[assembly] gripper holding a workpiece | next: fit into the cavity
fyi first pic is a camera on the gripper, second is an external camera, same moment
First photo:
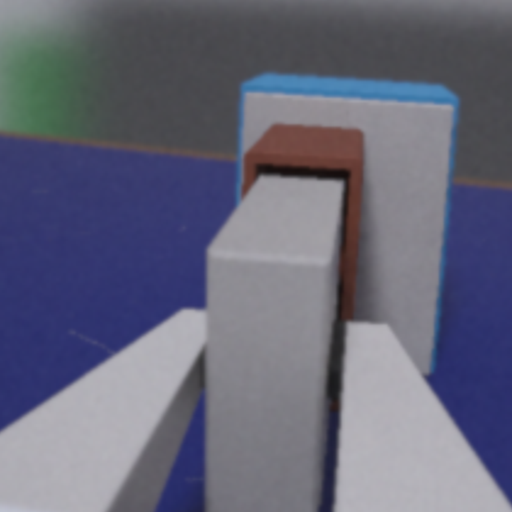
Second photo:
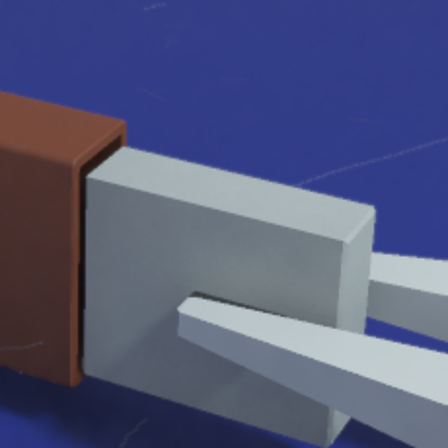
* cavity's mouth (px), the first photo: [296, 287]
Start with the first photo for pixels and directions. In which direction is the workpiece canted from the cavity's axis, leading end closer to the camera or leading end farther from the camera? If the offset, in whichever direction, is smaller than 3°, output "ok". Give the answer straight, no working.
ok
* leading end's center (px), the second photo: [100, 260]
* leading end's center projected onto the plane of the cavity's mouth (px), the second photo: [99, 260]
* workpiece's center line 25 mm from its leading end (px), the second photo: [213, 291]
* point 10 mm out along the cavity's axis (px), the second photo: [143, 268]
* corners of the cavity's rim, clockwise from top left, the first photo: [255, 162], [351, 169], [336, 402], [247, 395]
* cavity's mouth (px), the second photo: [99, 256]
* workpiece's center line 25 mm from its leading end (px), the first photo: [283, 340]
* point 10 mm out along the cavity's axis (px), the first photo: [292, 304]
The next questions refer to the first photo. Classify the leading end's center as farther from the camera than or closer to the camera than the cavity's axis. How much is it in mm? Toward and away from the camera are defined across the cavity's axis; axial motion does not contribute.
1.0 mm farther
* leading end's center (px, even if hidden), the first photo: [296, 293]
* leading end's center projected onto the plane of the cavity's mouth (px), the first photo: [296, 292]
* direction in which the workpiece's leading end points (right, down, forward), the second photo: [-0.87, -0.22, 0.45]
